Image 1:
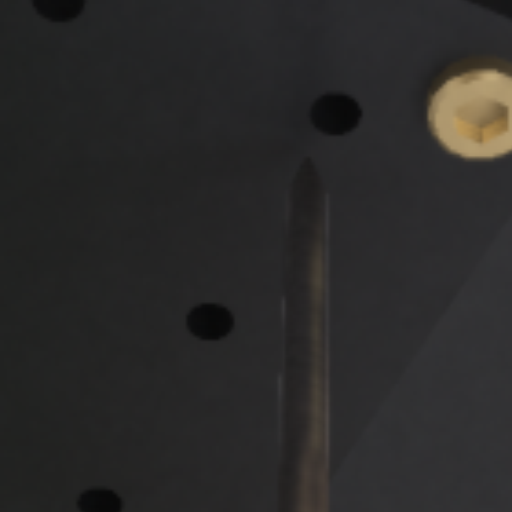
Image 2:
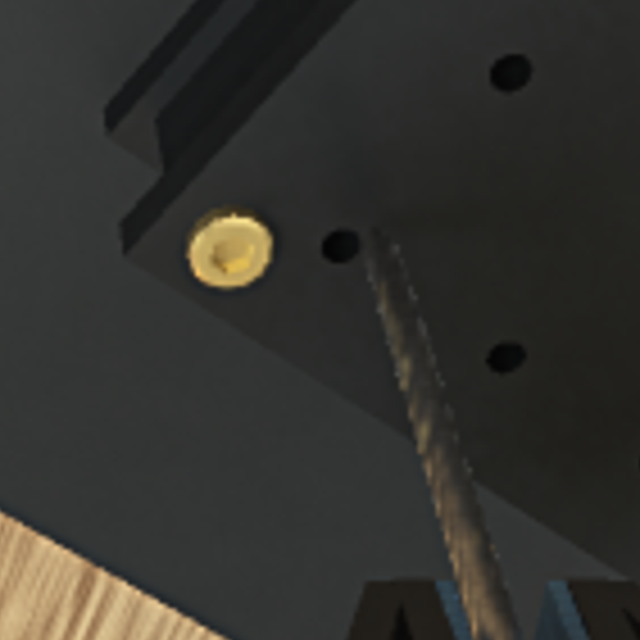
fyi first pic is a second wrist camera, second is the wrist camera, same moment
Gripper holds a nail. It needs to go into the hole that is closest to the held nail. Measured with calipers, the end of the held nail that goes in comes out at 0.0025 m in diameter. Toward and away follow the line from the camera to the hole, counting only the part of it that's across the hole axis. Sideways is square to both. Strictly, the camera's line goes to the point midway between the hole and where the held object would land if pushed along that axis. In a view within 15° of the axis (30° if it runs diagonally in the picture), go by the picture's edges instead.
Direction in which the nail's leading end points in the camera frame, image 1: [0.01, -0.71, 0.71]
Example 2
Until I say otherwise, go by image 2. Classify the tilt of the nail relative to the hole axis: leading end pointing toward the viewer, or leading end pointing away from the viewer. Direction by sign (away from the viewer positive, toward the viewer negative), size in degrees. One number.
0
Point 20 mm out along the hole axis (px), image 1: [335, 339]
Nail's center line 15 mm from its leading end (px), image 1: [305, 326]
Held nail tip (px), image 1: [307, 159]
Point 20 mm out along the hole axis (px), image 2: [386, 407]
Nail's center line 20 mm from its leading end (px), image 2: [423, 390]
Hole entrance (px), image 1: [335, 114]
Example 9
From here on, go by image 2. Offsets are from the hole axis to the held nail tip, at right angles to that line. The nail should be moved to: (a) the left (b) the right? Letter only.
a
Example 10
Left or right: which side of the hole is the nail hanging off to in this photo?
right
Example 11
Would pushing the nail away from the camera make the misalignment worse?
No
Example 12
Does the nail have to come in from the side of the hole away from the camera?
No
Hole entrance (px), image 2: [341, 246]
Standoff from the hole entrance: 0.0010 m
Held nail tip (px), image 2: [374, 228]
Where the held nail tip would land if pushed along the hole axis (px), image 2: [371, 221]
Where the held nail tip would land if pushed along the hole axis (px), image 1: [307, 148]
